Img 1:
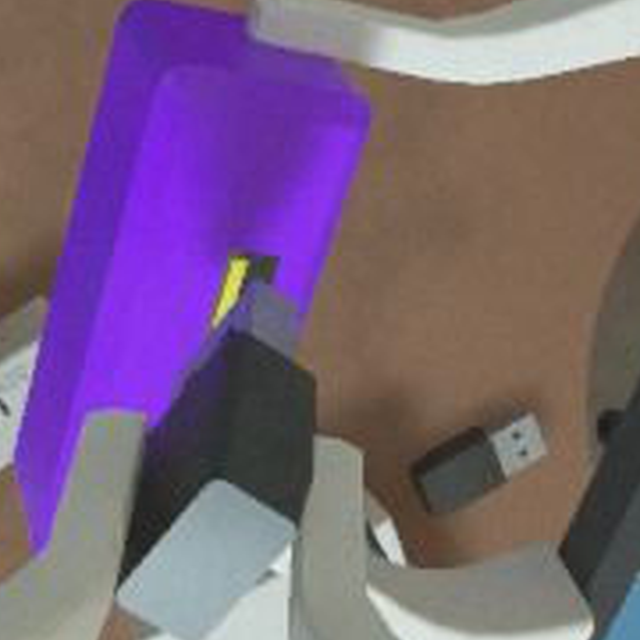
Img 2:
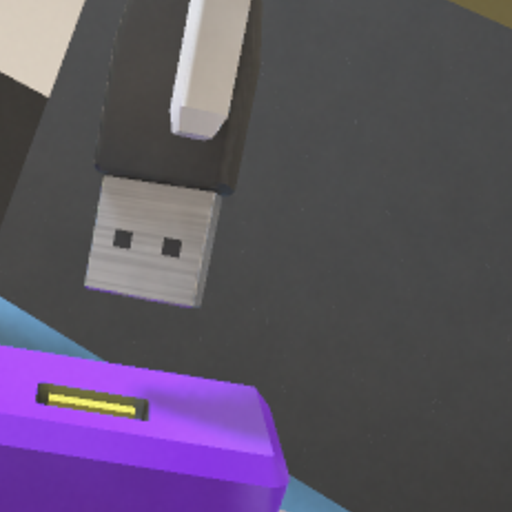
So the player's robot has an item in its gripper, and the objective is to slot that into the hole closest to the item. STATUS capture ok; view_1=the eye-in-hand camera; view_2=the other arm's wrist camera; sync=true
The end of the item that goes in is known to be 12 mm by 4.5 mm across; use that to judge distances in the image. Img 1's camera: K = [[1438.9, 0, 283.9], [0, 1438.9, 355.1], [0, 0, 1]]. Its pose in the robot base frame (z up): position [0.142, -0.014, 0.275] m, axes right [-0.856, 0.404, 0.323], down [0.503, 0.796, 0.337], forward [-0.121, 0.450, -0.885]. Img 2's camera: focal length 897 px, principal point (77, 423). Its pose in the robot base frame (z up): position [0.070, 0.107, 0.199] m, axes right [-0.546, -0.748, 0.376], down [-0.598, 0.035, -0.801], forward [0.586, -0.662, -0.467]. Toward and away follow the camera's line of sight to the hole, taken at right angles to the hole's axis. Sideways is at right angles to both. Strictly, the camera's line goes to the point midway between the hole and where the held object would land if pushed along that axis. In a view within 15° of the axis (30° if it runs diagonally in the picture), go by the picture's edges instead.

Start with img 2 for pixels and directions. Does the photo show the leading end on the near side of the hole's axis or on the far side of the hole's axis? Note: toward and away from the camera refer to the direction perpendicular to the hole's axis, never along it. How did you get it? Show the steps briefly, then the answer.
Img 2: leading end at (142, 298), hole at (93, 401)
Img 1: leading end at (235, 341), hole at (237, 312)
Let g be the gap along the axis, d the offset away from img 2's camera, and s the offset to the right in img 2
s ≈ 2.9 mm
In img 2 it looks 11.8 mm out along the axis: 0.87 g + 0.48 d - 0.01 s = 11.8
In img 1 it looks 2.1 mm out along the axis: 0.58 g - 0.56 d - 0.59 s = 2.1
Solving: g = 11.0 mm, d = 4.6 mm
Answer: Far side
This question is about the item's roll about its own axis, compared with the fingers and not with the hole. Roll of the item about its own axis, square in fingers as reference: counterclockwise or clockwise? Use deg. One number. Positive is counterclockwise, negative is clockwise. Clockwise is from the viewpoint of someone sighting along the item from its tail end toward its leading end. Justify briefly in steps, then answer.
Across its leading end, its midline runs from (89, 288) to (196, 308)
Square in the fingers, that would run from (87, 289) to (195, 307)
So it's rolled about 28° clockwise
Answer: -28
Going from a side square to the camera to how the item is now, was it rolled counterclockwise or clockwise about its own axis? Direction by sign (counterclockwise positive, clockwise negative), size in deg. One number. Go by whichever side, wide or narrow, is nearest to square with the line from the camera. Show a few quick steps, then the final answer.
Across its leading end, its midline runs from (89, 288) to (196, 308)
Square to the camera, that would run from (86, 288) to (197, 308)
So it's rolled about 14° clockwise
Answer: -14
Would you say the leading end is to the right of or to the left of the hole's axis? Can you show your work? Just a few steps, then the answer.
Leading end at (142, 298), hole at (93, 401)
Gap along the axis ≈ 11.0 mm
Pushed straight in, it lands at (122, 387)
Its miss has a component of 26.4 px right
Scale that way ≈ 9.02 px/mm
Offset = 26.4 / 9.02 = 2.9 mm
Answer: Right
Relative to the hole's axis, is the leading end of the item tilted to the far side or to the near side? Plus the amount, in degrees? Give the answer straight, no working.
Near side, 20 degrees
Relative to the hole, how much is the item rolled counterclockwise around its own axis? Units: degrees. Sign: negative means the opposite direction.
-19
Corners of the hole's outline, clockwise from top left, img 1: (230, 249), (282, 256), (244, 371), (194, 366)
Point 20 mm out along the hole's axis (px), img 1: (302, 440)
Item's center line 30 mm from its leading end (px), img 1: (206, 555)
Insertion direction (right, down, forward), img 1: [-0.29, -0.54, 0.79]
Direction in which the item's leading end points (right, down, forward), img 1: [0.03, -0.47, 0.88]
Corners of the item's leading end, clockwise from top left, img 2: (83, 287), (95, 288), (200, 308), (192, 308)
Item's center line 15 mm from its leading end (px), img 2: (169, 154)
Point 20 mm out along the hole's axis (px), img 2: (127, 225)
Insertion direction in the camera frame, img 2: [-0.16, 0.85, 0.51]
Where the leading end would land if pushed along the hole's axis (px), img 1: (203, 275)
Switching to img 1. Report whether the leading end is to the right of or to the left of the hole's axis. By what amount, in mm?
Left, 1.3 mm
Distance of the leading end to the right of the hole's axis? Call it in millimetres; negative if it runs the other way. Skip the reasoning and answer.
-1.3
